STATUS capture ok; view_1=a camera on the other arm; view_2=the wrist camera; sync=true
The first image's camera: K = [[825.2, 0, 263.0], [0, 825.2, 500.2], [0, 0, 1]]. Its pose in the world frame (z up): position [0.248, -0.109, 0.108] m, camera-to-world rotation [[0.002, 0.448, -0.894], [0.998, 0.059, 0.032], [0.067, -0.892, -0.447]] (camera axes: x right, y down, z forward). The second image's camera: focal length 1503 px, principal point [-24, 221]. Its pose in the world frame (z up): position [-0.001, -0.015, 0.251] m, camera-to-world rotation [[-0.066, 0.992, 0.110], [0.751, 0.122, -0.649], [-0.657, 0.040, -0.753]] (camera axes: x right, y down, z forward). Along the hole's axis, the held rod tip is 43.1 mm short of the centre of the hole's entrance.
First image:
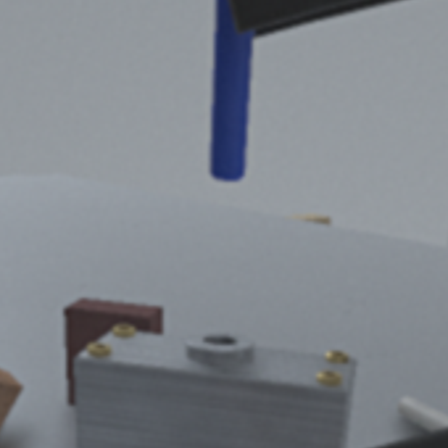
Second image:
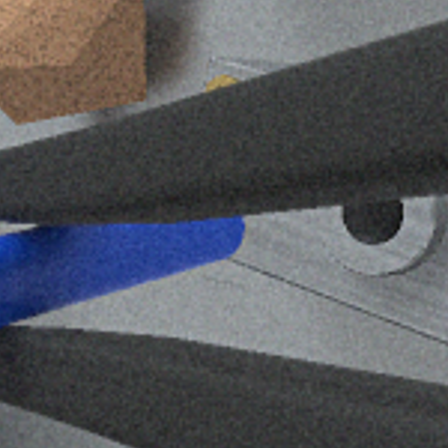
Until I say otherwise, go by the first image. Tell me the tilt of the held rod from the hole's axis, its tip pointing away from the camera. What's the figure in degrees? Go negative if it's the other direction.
6
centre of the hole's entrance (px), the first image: [220, 340]
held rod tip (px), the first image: [227, 178]
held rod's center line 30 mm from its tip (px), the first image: [233, 48]
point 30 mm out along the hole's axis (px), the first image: [225, 230]
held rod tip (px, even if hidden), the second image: [216, 222]
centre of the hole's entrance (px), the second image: [372, 211]
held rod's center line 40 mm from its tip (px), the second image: [18, 275]
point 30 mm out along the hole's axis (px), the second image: [269, 219]
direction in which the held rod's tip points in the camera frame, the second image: [0.66, -0.14, 0.74]
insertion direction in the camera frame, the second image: [0.66, -0.04, 0.75]
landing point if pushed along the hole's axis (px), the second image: [371, 211]
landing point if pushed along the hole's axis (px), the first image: [219, 340]
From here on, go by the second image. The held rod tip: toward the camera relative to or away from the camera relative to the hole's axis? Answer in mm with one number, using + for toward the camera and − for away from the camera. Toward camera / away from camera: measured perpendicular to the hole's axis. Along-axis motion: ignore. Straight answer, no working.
-0.1
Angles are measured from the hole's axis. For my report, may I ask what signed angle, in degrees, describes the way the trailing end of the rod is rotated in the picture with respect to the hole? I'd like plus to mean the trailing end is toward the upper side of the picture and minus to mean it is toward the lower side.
-6°
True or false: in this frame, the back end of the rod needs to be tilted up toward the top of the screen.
True
